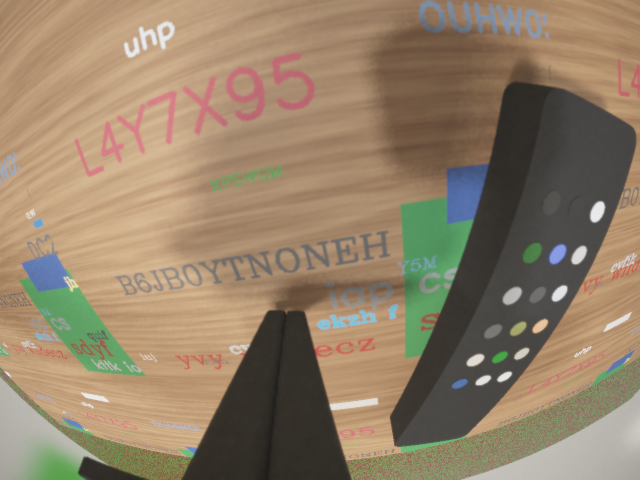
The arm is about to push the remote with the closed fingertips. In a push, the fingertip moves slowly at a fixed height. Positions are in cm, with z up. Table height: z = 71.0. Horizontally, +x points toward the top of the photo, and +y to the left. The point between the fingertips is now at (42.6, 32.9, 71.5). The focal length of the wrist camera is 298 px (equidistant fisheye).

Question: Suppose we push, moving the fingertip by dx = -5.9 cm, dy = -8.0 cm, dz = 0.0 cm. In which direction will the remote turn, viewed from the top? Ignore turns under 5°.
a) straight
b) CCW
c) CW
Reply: b

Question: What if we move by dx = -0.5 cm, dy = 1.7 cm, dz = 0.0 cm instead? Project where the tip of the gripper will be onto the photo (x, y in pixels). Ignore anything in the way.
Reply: (241, 325)

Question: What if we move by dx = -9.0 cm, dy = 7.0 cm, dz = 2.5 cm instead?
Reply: (174, 449)
